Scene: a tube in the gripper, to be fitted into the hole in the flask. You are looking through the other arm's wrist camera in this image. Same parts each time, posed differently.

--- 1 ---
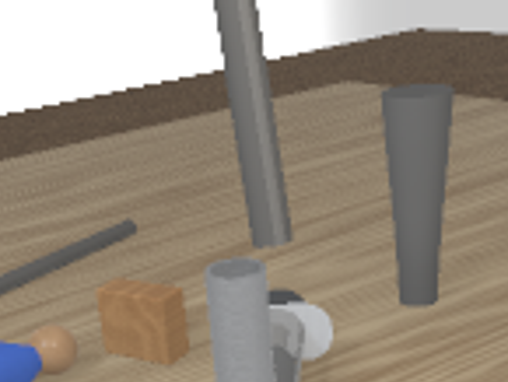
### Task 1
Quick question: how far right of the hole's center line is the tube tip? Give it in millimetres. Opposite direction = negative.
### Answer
10.1
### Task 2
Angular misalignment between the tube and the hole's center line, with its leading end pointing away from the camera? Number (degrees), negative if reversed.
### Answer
-9
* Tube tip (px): (272, 243)
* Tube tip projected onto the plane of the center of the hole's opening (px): (274, 264)

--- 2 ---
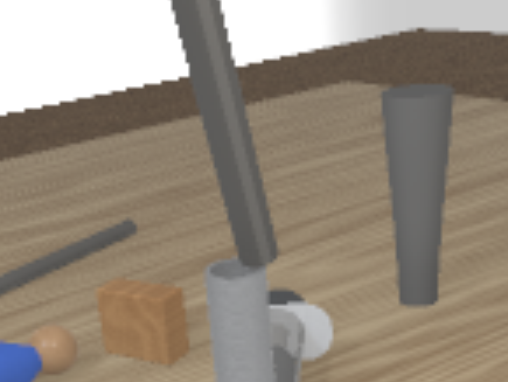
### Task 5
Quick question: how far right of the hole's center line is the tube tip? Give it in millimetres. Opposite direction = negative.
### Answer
6.4
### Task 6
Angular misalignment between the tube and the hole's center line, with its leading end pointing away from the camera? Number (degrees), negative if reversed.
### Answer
19
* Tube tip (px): (258, 254)
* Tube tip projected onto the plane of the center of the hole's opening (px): (259, 261)

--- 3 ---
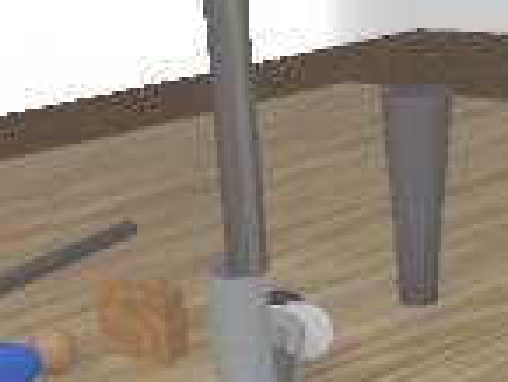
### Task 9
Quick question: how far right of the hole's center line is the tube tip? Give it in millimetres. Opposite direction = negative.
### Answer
3.3
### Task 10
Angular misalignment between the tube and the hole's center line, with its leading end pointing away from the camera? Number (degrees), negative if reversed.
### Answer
0
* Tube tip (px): (248, 270)
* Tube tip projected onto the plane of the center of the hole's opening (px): (248, 270)

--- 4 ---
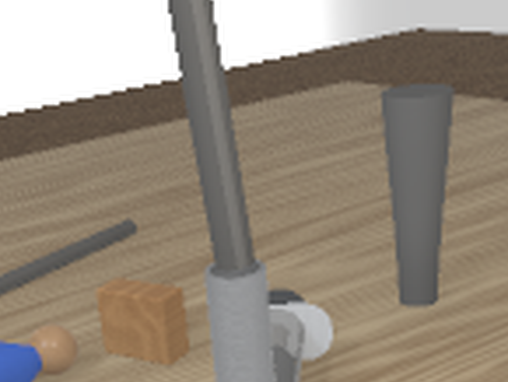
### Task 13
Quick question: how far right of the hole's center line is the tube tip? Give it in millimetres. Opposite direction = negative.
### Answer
0.2
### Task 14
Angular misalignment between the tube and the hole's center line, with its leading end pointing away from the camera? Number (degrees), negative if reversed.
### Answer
3
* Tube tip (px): (235, 262)
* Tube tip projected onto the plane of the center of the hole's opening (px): (235, 265)

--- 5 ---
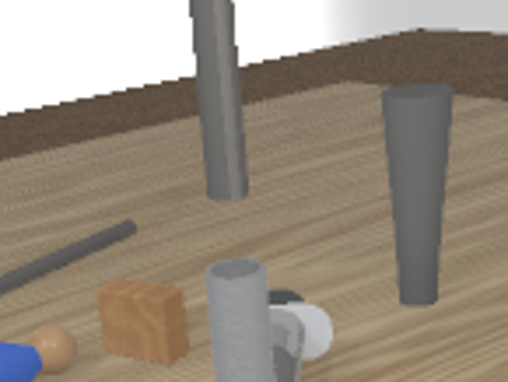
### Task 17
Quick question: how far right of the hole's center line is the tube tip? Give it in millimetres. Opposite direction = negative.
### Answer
0.0
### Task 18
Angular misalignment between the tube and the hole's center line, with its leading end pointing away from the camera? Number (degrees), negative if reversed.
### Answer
0
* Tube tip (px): (228, 194)
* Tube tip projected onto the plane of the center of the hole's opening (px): (234, 268)

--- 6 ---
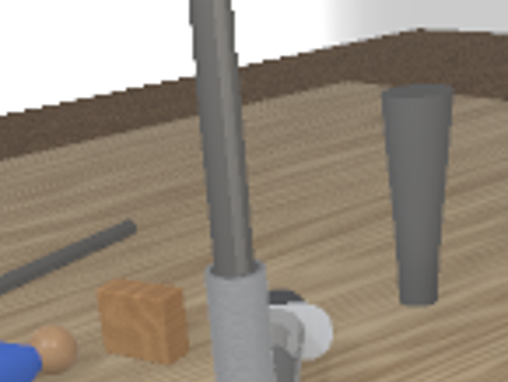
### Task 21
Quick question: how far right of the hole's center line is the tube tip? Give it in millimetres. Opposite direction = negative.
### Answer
-0.2
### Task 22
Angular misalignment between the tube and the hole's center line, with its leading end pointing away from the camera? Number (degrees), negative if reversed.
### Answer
0
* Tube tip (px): (234, 268)
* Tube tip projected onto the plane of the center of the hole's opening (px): (234, 269)
